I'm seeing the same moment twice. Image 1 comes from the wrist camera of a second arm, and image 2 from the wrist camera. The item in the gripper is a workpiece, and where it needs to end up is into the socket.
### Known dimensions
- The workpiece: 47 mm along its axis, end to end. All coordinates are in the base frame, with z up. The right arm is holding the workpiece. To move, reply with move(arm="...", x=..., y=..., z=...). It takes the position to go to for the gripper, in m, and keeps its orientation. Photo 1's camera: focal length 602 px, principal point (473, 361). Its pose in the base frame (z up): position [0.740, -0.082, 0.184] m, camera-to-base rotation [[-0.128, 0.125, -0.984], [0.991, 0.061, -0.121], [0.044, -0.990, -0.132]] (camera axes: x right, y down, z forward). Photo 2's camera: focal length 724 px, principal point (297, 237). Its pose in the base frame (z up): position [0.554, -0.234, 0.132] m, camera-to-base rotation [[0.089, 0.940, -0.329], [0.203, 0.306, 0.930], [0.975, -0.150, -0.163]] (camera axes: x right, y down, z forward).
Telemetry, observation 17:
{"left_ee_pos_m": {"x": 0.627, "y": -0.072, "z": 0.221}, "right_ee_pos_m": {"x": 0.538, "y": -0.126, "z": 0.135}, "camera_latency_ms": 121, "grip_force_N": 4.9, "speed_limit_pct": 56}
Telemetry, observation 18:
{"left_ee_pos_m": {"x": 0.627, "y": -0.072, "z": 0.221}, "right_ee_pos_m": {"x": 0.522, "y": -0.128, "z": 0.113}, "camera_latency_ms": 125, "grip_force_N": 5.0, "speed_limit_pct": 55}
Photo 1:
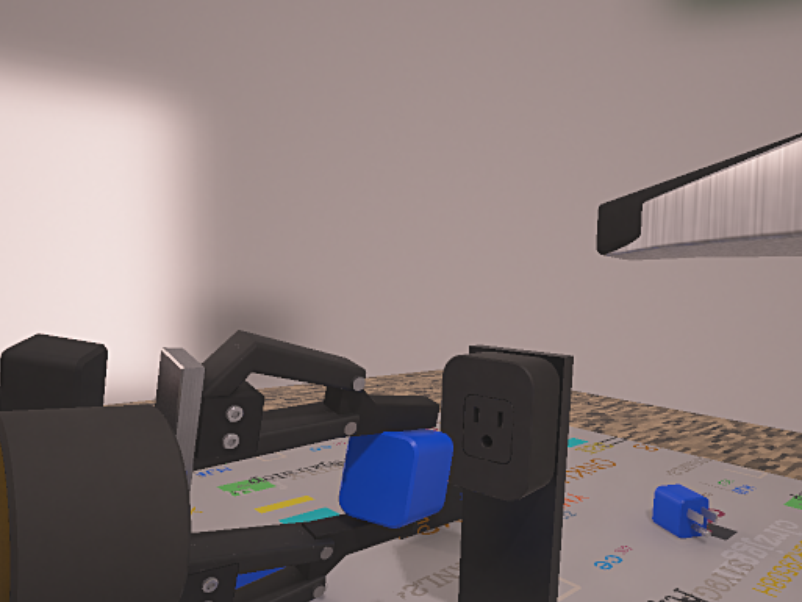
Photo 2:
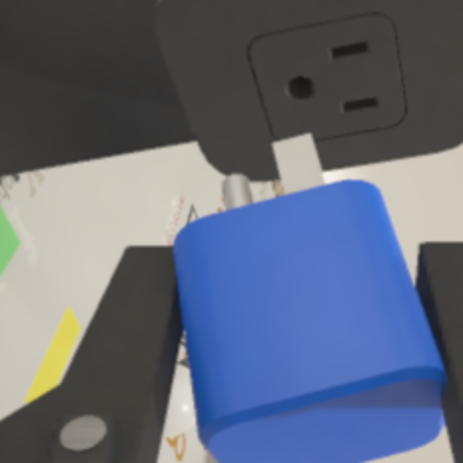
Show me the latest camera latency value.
125 ms
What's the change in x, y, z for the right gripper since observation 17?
{"x": -0.016, "y": -0.002, "z": -0.022}
